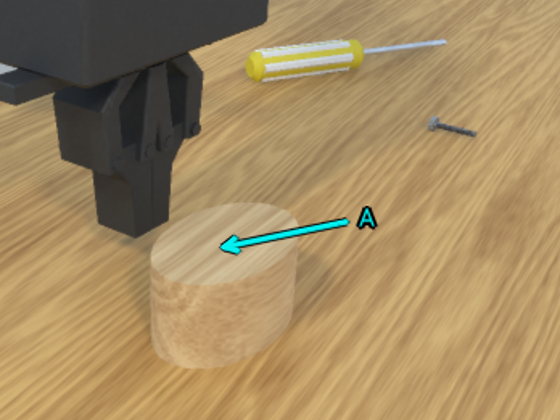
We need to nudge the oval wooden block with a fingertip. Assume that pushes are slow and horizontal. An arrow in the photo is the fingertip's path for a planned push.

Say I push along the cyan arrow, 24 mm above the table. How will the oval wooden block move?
It slides, and turns counterclockwise by about 30° (seen from above).
